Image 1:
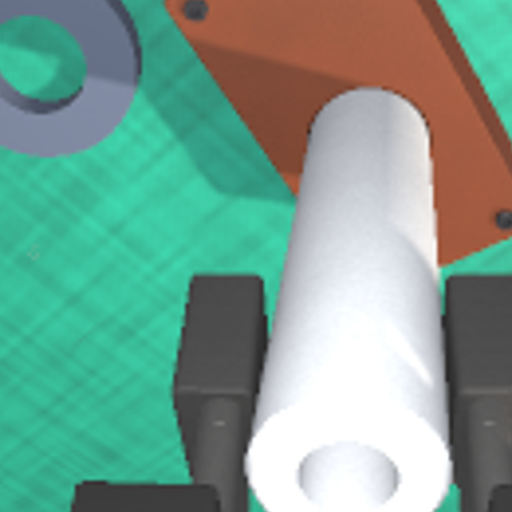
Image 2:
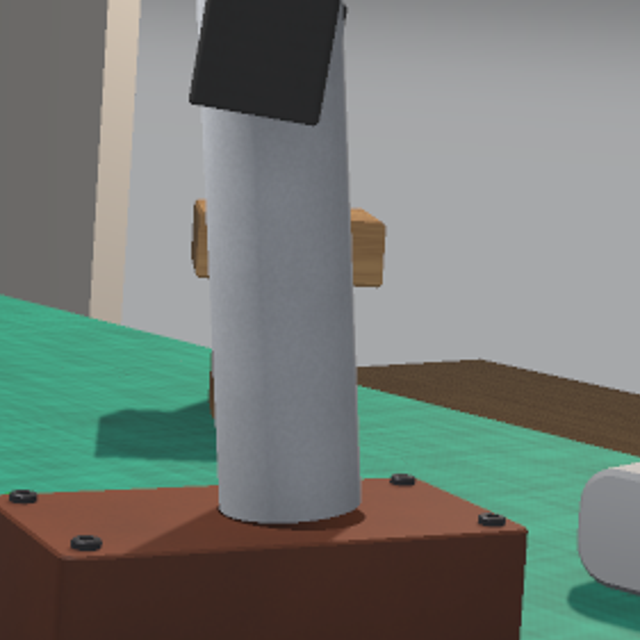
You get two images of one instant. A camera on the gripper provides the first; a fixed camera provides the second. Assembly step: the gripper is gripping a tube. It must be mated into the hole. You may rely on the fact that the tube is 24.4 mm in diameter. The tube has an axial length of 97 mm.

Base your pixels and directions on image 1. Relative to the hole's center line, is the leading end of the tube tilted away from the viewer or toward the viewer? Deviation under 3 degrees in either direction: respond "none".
Away
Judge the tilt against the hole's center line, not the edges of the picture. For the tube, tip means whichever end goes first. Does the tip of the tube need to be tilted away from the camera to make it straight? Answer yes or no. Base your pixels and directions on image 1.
no
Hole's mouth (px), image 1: (368, 141)
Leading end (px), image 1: (369, 144)
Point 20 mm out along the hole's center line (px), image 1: (370, 194)
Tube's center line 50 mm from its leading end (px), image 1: (361, 271)
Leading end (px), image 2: (290, 503)
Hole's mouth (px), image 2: (291, 512)
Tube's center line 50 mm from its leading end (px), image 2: (278, 215)
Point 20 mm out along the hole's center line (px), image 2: (298, 397)
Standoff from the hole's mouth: 1.5 mm
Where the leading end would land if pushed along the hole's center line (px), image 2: (289, 512)
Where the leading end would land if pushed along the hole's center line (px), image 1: (369, 140)
